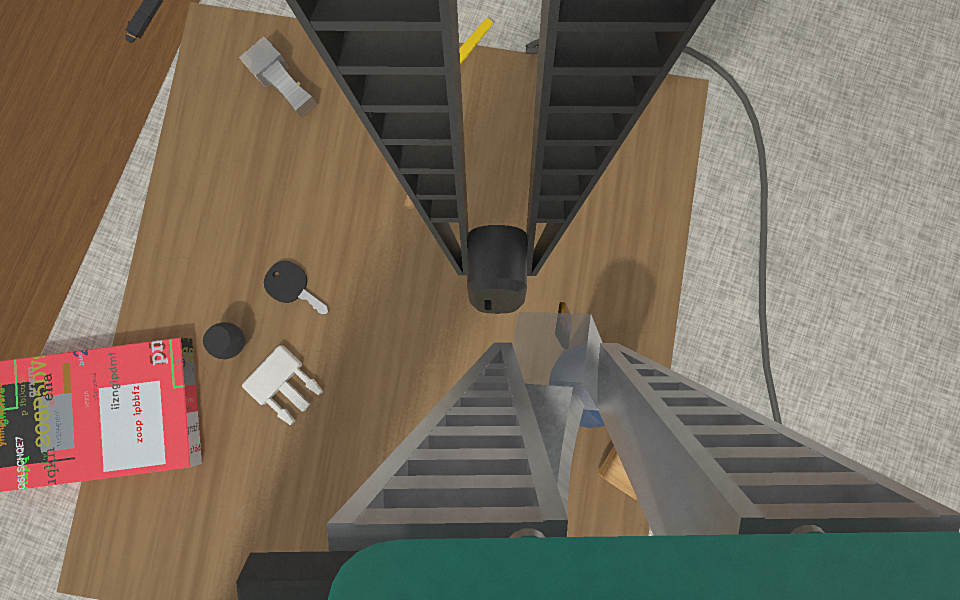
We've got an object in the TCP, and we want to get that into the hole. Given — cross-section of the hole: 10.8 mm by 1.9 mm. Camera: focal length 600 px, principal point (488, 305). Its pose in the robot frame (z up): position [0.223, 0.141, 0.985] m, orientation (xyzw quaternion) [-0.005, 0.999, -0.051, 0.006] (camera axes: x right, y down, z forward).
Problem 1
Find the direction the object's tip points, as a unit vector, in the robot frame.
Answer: [-0.16, -0.94, -0.31]
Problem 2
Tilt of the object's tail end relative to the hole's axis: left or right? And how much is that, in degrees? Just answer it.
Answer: Left, 9°
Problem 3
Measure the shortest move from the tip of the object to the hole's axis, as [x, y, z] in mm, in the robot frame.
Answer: [20.8, 0.3, -2.1]
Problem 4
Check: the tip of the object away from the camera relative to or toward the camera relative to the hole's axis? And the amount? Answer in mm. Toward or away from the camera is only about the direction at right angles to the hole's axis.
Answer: Toward, 1 mm
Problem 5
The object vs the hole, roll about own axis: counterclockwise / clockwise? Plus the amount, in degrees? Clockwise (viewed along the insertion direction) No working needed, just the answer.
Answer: Counterclockwise, 19°
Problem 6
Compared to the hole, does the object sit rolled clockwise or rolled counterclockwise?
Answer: Counterclockwise
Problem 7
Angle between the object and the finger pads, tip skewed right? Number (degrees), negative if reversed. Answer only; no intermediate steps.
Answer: 11
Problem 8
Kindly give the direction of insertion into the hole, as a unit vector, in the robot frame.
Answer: [0.00, -0.99, -0.16]
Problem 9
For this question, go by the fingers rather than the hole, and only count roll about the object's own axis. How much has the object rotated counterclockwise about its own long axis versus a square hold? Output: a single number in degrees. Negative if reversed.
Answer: 22
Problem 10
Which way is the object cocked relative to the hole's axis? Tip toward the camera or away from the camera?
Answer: Away
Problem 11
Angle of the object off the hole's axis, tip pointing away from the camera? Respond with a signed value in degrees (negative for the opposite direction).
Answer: 9
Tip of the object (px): (566, 310)
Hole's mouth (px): (487, 305)
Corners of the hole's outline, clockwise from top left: (484, 299), (491, 299), (491, 310), (484, 310)
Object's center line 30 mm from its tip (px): (550, 420)
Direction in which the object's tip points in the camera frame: [0.18, -0.90, 0.40]
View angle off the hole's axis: 75°
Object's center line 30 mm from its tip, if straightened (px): (568, 425)
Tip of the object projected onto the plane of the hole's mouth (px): (565, 303)
